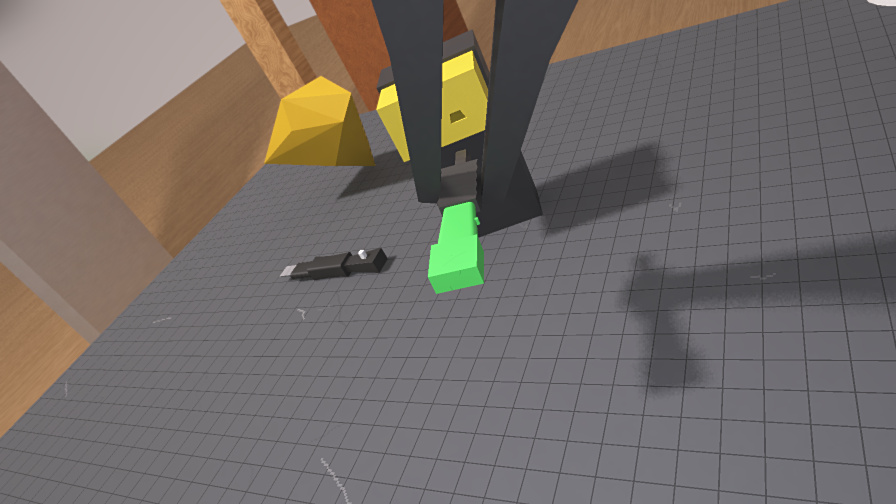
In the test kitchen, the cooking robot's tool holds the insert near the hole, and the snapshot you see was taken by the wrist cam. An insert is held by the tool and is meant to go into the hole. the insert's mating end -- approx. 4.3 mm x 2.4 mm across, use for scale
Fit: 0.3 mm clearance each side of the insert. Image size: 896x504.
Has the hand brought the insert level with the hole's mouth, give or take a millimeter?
No
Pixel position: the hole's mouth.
(456, 116)
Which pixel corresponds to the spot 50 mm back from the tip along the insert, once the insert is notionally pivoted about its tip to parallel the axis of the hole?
(466, 264)
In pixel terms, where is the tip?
(462, 154)
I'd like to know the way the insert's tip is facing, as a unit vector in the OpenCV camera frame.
[0.04, -0.65, 0.76]
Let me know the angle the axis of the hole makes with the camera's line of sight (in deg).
23 degrees
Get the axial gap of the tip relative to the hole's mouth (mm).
25 mm
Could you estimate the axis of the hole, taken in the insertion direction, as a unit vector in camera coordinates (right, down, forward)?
[0.00, -0.58, 0.81]
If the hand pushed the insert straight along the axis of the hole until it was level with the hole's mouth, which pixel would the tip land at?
(460, 117)
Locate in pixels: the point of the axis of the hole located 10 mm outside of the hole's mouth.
(457, 130)
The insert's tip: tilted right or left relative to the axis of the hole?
Right
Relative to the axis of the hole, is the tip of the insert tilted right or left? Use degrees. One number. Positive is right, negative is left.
3
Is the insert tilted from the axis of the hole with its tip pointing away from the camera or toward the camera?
Toward
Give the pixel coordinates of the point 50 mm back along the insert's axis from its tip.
(456, 279)
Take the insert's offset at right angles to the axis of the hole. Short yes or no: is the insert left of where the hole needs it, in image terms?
No
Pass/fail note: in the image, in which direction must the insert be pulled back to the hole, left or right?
Left
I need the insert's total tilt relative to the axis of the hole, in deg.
5 degrees
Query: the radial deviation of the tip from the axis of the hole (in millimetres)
1 mm
